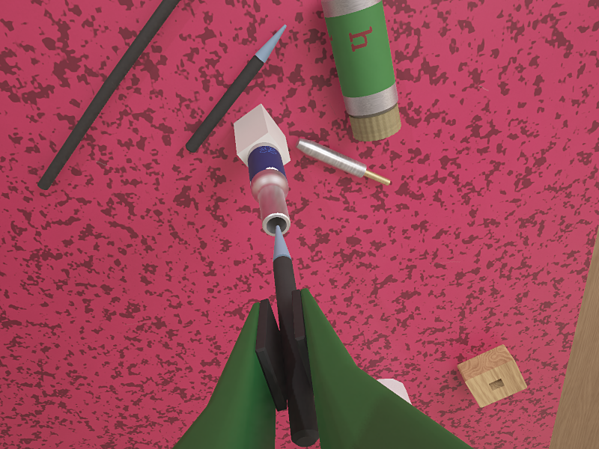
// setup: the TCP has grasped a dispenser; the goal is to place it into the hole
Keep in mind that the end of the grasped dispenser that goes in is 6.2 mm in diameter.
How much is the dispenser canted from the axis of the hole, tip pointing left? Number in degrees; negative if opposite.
-1.8

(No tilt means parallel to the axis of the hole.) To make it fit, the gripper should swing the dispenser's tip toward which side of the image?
Left

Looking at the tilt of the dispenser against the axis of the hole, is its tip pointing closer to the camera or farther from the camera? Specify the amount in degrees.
closer, 0.6°

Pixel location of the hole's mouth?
(276, 225)

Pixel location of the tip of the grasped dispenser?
(277, 226)

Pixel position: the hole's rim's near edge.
(275, 217)

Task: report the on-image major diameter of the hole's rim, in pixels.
21 px

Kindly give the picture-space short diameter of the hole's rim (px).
17 px

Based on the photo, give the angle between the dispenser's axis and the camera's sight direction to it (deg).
36.2°

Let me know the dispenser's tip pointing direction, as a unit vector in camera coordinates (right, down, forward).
[-0.12, -0.58, 0.81]

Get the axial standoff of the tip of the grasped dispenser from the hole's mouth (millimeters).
1.4 mm

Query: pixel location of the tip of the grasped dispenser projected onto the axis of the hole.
(277, 227)

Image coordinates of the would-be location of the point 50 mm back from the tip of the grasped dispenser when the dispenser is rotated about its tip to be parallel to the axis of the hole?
(297, 333)
